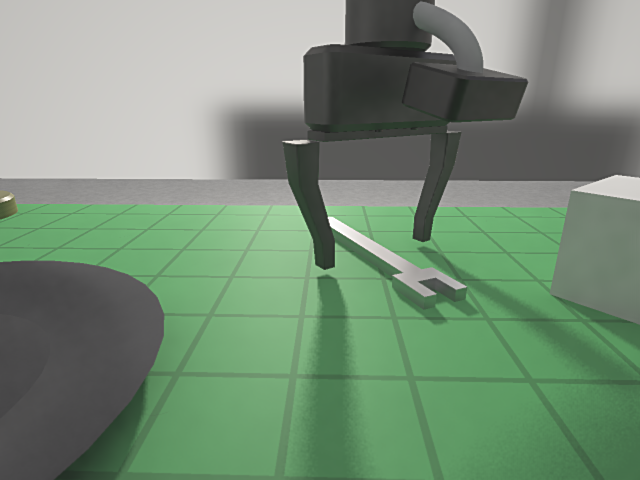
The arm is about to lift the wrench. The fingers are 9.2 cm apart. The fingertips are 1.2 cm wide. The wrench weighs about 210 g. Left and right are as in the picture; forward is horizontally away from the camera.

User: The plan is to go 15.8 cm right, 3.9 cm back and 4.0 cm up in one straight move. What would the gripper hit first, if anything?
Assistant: The plastic block
